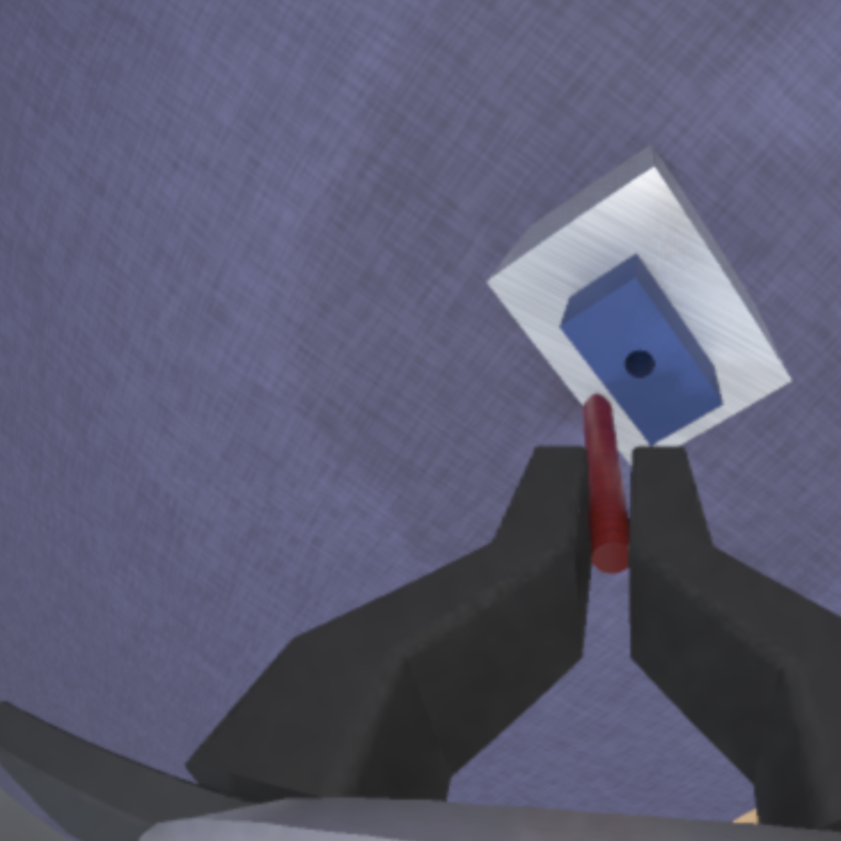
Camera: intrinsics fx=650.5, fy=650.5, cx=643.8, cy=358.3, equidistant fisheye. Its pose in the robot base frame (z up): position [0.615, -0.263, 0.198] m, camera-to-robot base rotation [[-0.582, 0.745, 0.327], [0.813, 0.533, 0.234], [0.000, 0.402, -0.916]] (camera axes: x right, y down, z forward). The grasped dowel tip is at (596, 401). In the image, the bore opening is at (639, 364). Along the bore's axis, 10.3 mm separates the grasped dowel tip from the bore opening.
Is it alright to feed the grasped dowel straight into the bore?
No. Tilt the grasped dowel's back end 6° to the left, pivoting on its tip. Shift the grasped dowel 7.8 mm to the right and 3.9 mm nearer to the camera. Then slide it straight in.

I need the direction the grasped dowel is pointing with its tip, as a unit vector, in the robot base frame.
[0.06, -0.09, -0.99]

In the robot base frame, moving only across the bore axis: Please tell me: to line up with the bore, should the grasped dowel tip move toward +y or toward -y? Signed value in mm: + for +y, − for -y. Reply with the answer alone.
4.8

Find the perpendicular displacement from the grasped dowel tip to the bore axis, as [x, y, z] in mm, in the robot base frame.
[-7.3, 4.8, 0.0]

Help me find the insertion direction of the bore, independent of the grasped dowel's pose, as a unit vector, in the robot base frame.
[0.00, 0.00, -1.00]
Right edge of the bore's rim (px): (655, 365)
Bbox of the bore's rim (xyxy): [624, 350, 655, 377]
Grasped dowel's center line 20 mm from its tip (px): (602, 457)
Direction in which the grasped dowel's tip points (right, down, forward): [-0.11, -0.40, 0.91]
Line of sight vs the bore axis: 24°
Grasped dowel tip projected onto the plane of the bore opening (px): (599, 378)
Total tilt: 6°
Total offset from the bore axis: 8.8 mm
